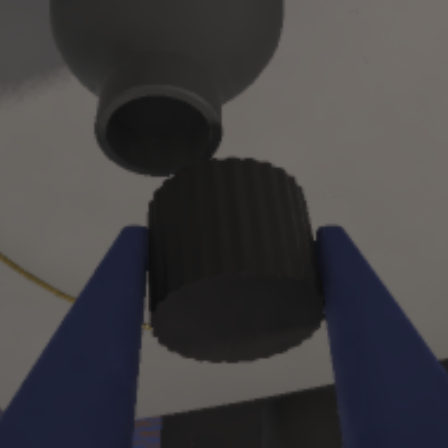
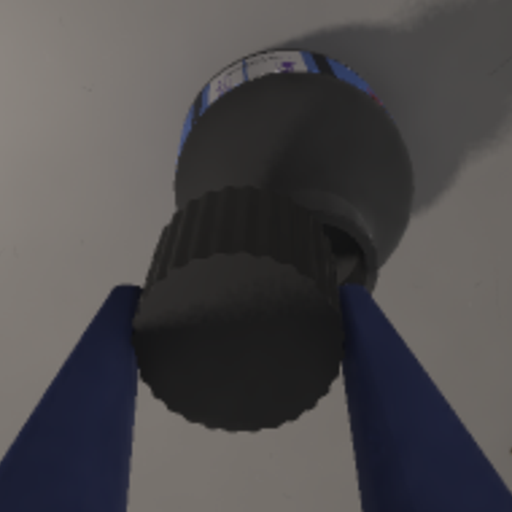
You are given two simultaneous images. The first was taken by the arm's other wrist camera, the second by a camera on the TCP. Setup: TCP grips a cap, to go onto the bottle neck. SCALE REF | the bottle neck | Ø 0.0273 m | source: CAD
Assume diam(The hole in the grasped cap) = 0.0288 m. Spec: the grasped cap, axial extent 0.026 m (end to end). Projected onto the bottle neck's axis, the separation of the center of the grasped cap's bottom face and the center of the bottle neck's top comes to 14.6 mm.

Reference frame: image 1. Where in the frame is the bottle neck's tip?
[158, 135]
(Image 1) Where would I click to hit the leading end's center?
[227, 212]
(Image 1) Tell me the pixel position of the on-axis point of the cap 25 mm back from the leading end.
[238, 315]
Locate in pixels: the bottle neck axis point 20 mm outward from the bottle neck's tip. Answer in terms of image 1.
[153, 207]
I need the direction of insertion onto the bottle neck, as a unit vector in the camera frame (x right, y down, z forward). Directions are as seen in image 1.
[-0.01, -0.77, 0.64]
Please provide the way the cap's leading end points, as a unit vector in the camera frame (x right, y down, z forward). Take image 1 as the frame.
[-0.07, -0.76, 0.64]
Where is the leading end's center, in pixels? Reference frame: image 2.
[244, 269]
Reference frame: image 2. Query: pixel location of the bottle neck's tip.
[312, 273]
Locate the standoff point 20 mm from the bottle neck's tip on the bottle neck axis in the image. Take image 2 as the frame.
[323, 324]
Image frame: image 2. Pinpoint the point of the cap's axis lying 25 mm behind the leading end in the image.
[237, 344]
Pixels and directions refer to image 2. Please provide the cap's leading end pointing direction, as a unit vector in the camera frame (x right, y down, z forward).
[0.07, -0.46, 0.89]
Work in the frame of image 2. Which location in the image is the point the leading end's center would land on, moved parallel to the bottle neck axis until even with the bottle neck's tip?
[242, 236]
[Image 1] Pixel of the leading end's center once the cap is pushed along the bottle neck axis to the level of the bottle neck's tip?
[225, 161]
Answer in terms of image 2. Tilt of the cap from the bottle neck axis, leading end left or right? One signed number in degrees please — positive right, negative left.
+3
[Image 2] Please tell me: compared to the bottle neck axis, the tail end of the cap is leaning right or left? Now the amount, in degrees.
left, 3°
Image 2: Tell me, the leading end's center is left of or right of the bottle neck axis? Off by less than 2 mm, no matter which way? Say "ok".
left
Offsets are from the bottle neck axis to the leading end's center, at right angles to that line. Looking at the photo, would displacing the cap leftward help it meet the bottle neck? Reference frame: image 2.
No
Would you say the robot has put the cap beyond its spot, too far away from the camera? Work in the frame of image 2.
No
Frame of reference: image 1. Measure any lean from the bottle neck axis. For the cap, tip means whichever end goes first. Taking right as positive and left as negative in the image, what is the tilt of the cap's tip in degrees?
-3°
